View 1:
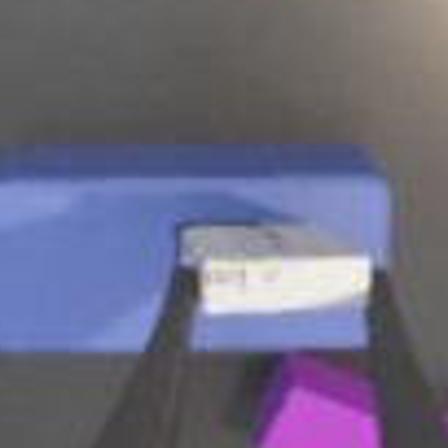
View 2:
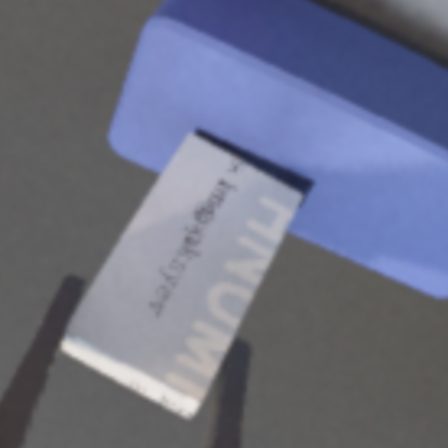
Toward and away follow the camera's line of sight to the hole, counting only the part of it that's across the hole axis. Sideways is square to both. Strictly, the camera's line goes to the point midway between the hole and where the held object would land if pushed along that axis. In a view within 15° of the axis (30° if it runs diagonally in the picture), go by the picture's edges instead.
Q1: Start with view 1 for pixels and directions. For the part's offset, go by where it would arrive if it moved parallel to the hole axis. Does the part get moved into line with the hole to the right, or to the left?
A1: left
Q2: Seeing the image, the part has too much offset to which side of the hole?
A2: The right
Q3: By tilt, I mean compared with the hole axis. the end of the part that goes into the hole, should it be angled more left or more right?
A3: right
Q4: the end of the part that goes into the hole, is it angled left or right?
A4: left
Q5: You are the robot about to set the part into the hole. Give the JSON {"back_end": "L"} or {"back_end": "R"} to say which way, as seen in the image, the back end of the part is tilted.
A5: {"back_end": "R"}
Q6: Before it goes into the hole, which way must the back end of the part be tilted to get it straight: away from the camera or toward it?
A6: The back end must be tilted 11° away from the camera.
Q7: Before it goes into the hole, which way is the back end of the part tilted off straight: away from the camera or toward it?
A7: The back end is tilted 11° toward the camera.
